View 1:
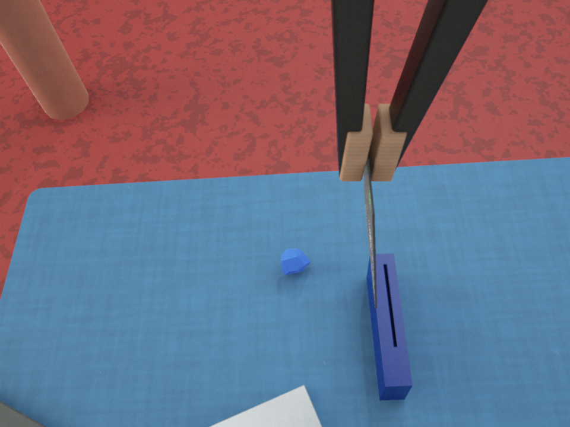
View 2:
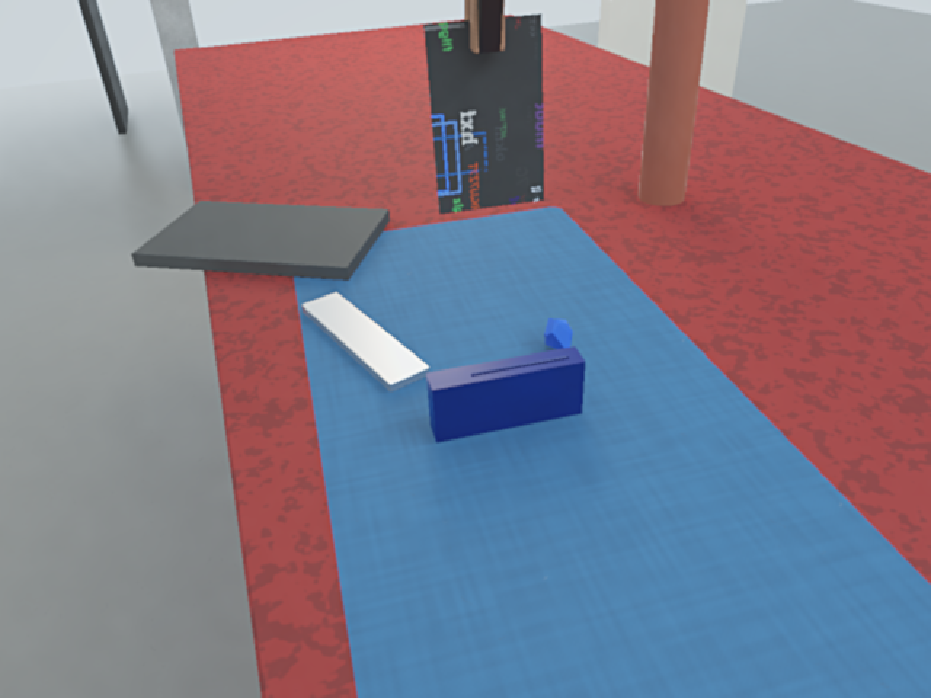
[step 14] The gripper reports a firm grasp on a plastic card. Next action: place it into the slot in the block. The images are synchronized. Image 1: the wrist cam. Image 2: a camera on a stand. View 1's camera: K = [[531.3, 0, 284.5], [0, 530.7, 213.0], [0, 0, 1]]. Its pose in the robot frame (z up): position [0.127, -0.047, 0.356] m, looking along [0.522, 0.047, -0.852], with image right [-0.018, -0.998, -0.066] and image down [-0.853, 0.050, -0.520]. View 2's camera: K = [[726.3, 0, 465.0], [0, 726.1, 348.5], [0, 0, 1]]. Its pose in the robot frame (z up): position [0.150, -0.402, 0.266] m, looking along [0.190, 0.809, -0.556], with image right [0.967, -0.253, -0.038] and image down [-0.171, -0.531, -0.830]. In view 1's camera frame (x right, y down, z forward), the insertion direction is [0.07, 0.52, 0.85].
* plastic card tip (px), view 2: (492, 207)
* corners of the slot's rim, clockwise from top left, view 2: (472, 373), (566, 356), (567, 358), (473, 375)
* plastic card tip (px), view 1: (370, 255)
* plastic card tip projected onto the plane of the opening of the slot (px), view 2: (495, 350)
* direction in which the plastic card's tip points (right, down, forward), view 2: [0.06, 0.87, 0.48]
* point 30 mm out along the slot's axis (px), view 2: (520, 319)
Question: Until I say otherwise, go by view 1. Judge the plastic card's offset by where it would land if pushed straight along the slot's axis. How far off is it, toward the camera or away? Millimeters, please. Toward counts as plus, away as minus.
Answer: +14.1 mm
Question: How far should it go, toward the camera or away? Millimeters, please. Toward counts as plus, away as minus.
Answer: -14.1 mm
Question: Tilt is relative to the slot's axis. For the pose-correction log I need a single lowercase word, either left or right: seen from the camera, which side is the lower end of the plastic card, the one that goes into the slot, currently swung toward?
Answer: right
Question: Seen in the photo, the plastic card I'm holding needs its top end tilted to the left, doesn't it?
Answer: No
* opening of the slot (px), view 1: (390, 303)
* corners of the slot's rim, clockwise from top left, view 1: (383, 265), (386, 264), (397, 345), (394, 345)
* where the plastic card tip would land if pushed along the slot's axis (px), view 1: (361, 318)
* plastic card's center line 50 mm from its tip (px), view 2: (487, 103)
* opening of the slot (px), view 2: (520, 366)
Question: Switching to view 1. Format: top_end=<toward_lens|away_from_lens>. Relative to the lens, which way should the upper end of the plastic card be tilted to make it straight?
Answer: top_end=away_from_lens
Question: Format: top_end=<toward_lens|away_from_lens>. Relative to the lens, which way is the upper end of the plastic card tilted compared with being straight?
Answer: top_end=toward_lens
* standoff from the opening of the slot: 85.8 mm
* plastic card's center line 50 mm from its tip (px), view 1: (368, 201)
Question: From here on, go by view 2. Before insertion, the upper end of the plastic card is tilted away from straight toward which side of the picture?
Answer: Left
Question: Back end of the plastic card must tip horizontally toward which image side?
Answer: Right
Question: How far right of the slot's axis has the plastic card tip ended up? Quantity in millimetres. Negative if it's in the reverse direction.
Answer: -14.1
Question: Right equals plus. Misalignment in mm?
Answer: -14.1 mm
